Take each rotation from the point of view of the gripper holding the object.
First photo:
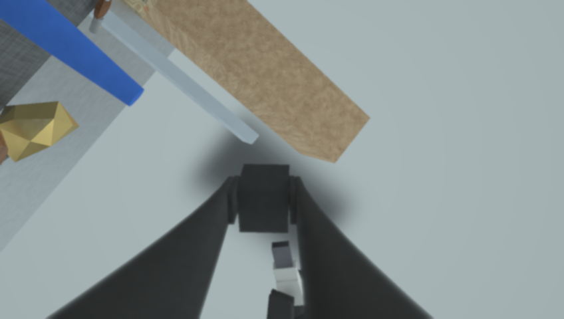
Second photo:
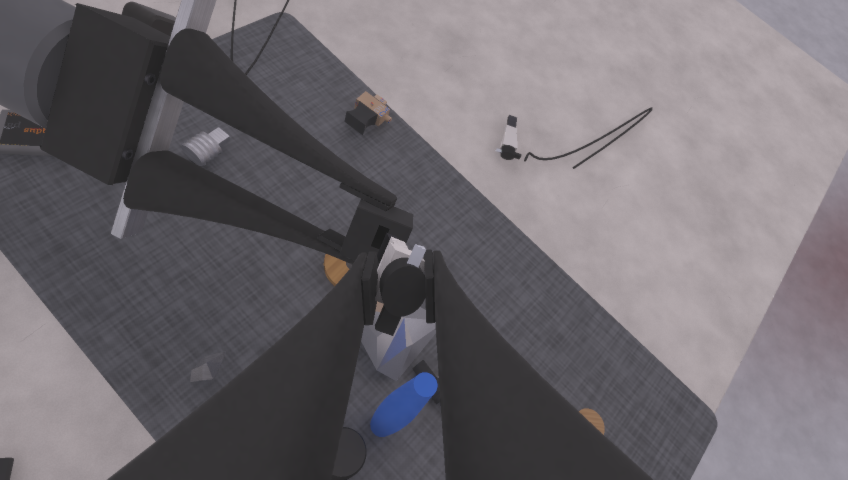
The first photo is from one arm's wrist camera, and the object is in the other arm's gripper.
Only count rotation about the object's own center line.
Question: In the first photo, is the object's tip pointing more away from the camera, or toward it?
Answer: Toward

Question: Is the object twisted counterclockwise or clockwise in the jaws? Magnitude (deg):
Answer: Clockwise, 25.4°

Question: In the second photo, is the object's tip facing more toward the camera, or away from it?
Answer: Away

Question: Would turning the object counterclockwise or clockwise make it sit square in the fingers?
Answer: Counterclockwise
